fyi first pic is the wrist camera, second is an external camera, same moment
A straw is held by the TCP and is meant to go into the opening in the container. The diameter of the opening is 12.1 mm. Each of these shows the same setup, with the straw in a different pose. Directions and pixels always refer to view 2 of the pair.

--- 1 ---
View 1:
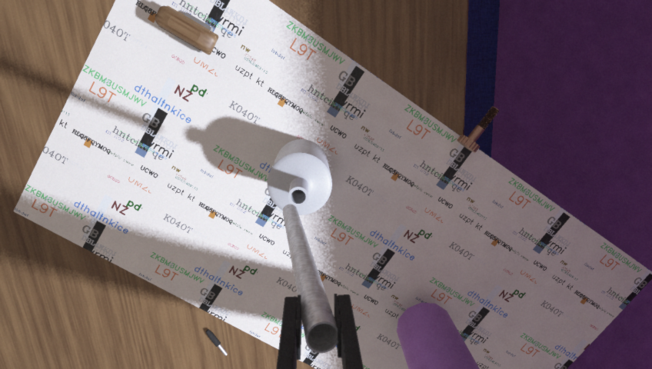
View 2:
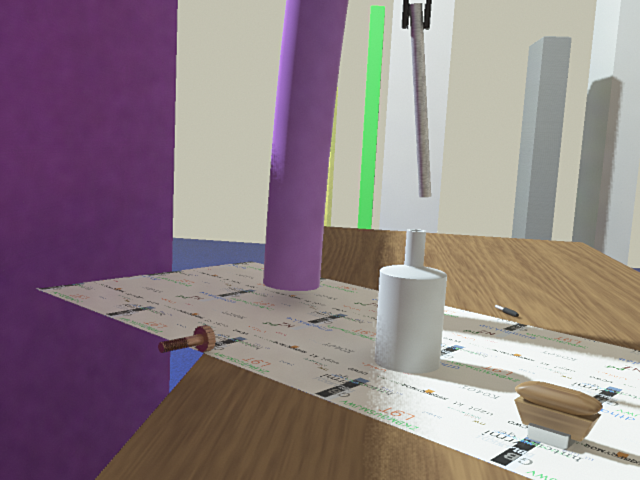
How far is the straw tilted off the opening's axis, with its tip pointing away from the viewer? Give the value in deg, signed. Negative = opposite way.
+4.7

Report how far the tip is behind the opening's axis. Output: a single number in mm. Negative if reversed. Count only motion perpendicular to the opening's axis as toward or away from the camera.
+1.8

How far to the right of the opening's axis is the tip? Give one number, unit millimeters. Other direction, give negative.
+5.3

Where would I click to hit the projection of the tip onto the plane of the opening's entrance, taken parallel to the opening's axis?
[422, 230]

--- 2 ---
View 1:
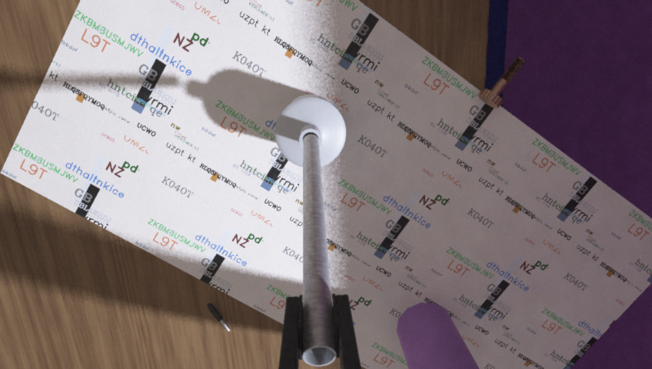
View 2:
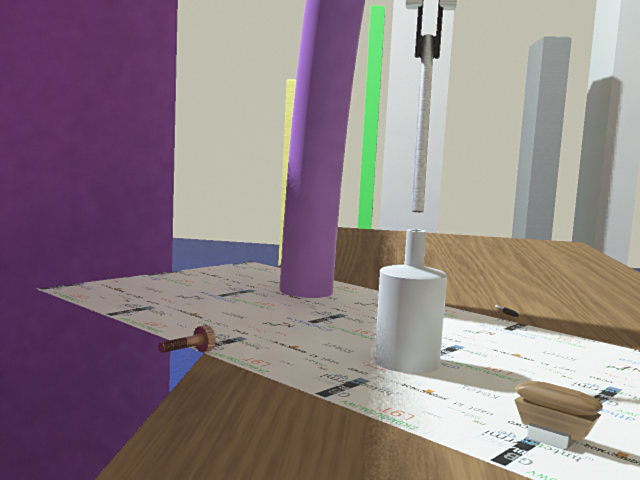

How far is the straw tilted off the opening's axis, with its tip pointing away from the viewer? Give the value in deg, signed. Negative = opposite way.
-16.6

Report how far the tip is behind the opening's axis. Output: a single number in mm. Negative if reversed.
-1.6

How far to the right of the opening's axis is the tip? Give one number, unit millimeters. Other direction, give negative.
-0.3

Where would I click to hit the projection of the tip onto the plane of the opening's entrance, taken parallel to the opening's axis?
[416, 230]

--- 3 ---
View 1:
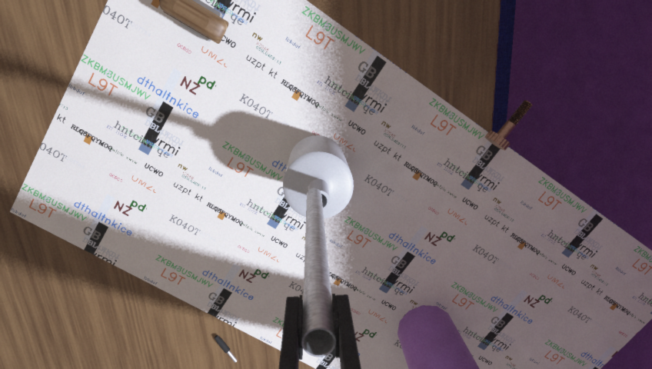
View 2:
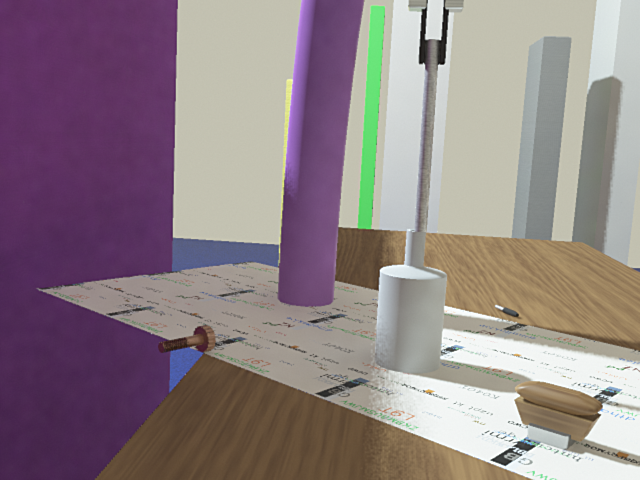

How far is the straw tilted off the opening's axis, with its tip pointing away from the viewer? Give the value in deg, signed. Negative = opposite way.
+1.4

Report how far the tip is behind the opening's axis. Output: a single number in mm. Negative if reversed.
-4.8

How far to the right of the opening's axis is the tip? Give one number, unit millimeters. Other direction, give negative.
+3.5

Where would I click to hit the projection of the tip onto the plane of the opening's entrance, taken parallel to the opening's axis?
[420, 231]

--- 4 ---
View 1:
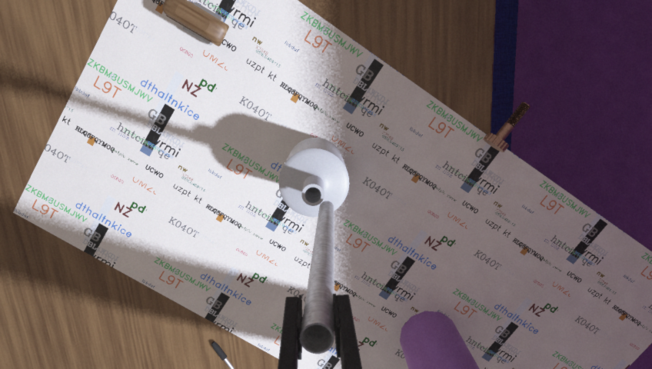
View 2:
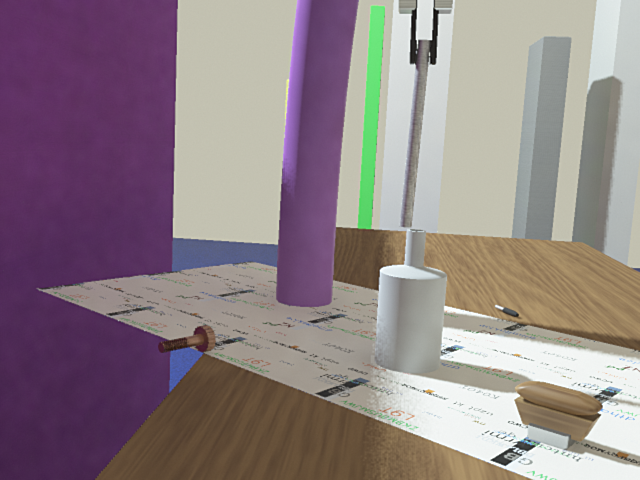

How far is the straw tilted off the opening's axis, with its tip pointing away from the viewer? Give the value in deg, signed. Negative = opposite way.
+2.2

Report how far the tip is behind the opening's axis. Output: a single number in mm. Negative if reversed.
+9.6

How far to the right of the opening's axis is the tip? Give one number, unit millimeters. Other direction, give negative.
-9.8

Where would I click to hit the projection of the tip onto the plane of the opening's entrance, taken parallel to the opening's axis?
[405, 228]
